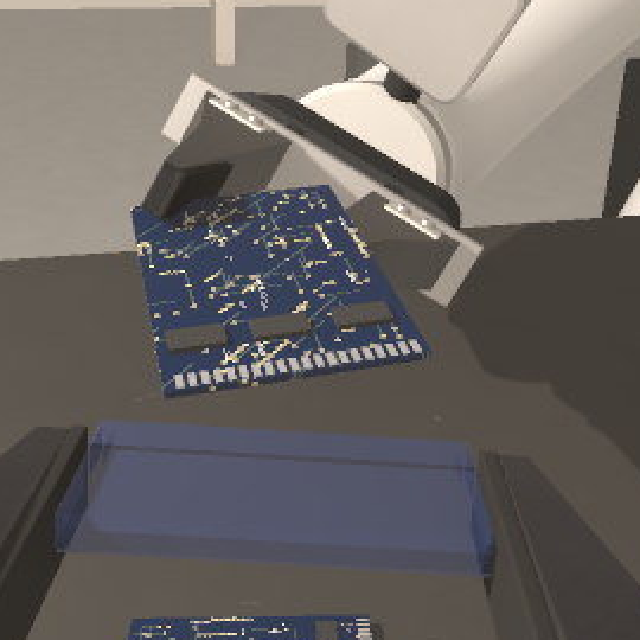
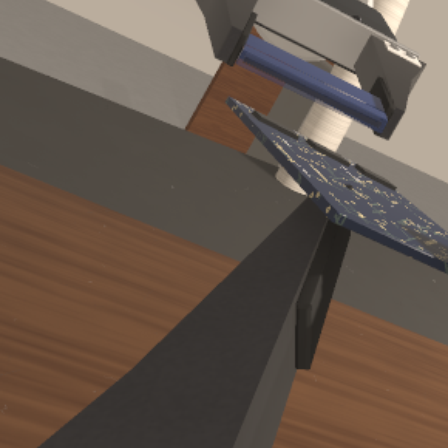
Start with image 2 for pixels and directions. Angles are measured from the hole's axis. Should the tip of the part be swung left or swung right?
It should be swung right.
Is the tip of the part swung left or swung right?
It's swung left.
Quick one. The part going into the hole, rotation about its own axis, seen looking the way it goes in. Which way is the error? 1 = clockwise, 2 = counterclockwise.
1
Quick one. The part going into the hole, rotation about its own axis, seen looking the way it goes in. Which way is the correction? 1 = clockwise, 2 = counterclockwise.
2
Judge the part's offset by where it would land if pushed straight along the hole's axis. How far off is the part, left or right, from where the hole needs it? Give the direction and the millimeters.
3 mm left
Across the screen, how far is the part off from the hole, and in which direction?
3 mm to the left
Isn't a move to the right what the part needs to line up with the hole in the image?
Yes
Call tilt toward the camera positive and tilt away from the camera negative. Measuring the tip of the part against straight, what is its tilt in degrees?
-2°
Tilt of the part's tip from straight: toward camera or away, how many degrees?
Away, 2°
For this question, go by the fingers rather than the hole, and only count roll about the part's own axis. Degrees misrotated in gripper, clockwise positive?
+31°
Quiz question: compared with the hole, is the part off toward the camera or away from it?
Away from it
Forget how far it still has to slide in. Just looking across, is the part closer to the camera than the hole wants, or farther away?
farther away
